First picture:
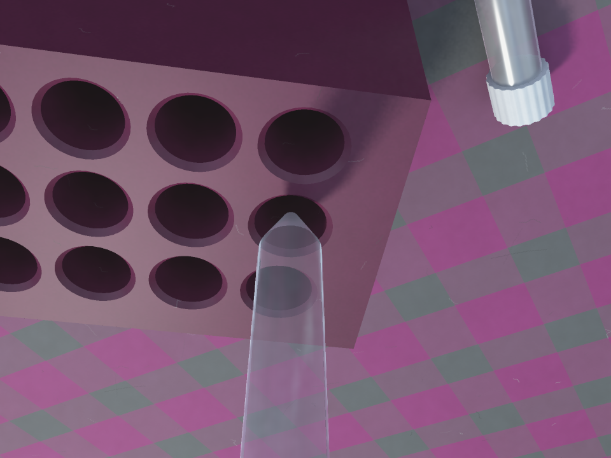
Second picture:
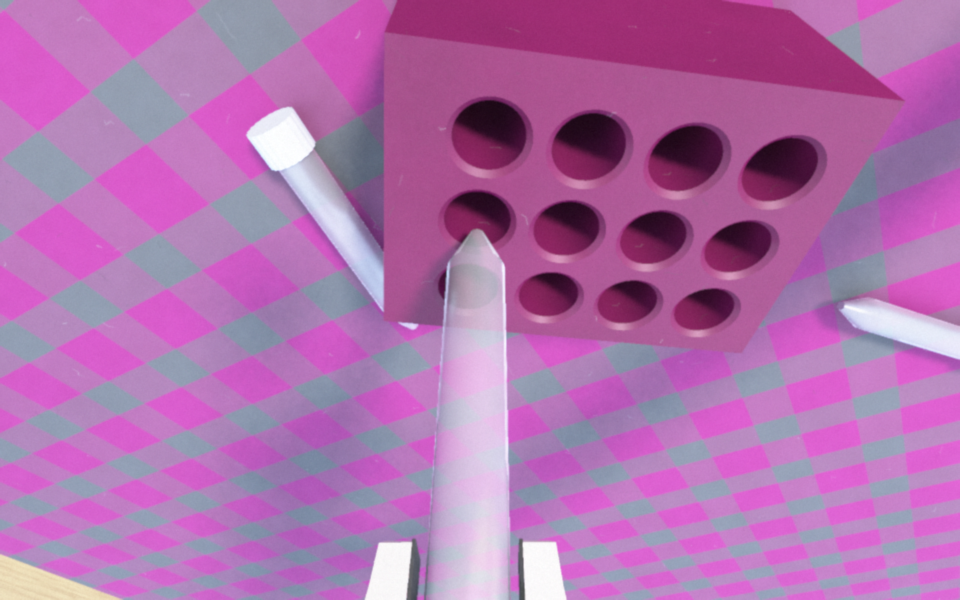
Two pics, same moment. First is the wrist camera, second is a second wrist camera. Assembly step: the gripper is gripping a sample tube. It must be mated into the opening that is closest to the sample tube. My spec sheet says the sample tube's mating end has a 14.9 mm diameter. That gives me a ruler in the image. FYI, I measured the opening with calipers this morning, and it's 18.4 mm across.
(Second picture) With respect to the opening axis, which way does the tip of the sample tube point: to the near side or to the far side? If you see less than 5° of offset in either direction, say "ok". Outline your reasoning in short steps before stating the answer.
If it were straight, the sample tube would be seen about 36° from end-on
It's seen about 43° from end-on
Its tail end leans 43 - 36 = 7° to the far side, so its tip points to the near side
=> Near side
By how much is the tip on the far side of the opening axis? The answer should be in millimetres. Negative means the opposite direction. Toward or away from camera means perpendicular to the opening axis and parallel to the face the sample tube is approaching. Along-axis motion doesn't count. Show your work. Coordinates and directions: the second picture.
The second picture: tip at [476, 234], opening at [477, 223]
The first picture: tip at [290, 218], opening at [290, 227]
Let g be the gap along the axis, d the offset away from the second picture's camera, and s the offset to the right in the second picture
s ≈ 0.0 mm
In the second picture it looks 2.9 mm out along the axis: 0.58 g + 0.82 d = 2.9
In the first picture it looks -2.2 mm out along the axis: 0.68 g - 0.74 d - 0.01 s = -2.2
Solving: g = 0.3 mm, d = 3.3 mm
=> +3.3
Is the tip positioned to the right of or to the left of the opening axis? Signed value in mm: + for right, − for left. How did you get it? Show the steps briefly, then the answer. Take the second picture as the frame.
Tip at [476, 234], opening at [477, 223]
Gap along the axis ≈ 0.4 mm
Pushed straight in, it lands at [476, 233]
Its miss has a component of 0.1 px left
Scale that way ≈ 3.65 px/mm
Offset = 0.1 / 3.65 = 0.0 mm
=> 0.0
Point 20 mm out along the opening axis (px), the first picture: [288, 285]
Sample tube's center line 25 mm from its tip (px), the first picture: [289, 283]
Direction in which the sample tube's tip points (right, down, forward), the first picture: [0.00, -0.59, 0.81]
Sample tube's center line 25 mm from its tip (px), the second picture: [475, 303]
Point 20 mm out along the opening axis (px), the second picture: [476, 270]
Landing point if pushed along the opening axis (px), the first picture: [290, 217]
